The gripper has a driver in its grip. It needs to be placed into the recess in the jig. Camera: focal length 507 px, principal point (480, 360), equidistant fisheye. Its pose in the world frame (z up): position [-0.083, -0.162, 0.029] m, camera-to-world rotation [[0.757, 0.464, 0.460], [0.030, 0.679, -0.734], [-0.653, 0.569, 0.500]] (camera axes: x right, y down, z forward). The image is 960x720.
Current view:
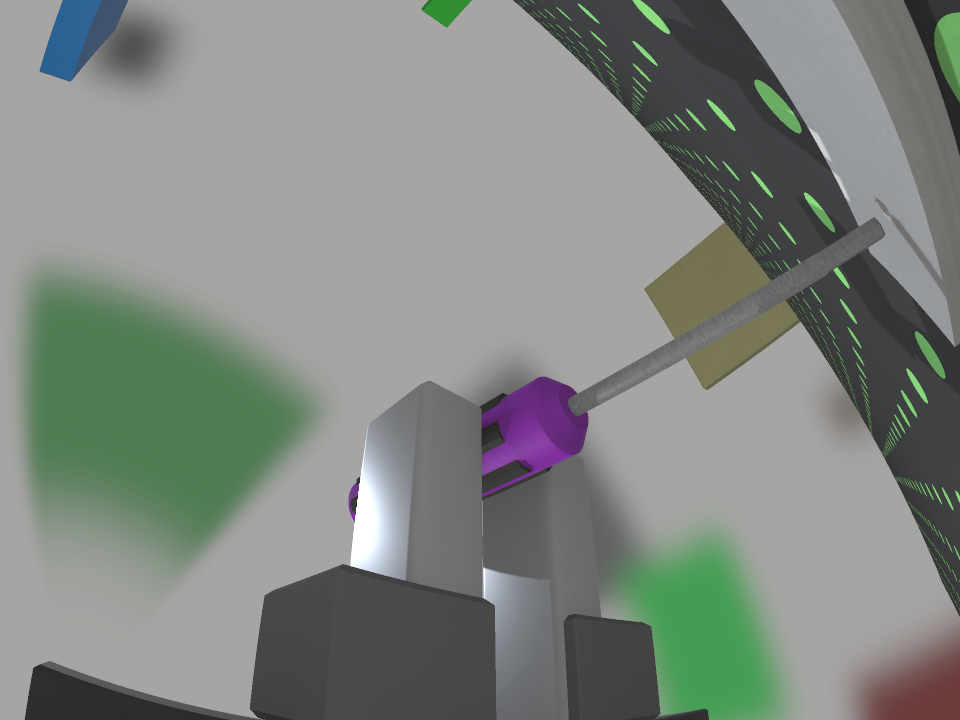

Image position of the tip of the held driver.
(879, 226)
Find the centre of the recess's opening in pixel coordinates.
(883, 209)
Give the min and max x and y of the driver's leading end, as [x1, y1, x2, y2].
[873, 216, 885, 236]
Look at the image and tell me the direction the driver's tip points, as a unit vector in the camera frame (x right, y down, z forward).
[0.70, -0.47, -0.53]
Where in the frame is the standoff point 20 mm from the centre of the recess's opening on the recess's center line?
(778, 296)
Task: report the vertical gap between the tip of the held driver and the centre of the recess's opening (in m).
0.0024
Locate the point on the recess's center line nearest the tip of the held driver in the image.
(871, 219)
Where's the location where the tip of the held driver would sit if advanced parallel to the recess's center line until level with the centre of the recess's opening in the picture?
(891, 216)
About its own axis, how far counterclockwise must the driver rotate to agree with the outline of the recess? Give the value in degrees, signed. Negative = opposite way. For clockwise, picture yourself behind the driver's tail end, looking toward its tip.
+3
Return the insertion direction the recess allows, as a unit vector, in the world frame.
[0.00, 0.00, -1.00]
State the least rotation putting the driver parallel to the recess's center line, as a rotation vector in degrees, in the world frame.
[-5, 4, 0]
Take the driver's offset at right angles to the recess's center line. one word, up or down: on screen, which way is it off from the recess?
down
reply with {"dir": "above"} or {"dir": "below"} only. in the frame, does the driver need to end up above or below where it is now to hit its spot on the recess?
{"dir": "above"}
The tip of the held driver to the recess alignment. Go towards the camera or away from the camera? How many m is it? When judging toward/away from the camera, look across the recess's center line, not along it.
0.0013 m away
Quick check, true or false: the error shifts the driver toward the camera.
True
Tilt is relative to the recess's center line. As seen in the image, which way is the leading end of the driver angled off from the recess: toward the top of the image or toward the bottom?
bottom
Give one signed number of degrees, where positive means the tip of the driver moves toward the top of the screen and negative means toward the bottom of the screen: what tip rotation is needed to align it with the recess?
7
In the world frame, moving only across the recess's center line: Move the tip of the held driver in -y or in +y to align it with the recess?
-y
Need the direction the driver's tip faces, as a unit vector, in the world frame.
[0.07, 0.10, -0.99]
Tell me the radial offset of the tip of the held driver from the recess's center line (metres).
0.0019
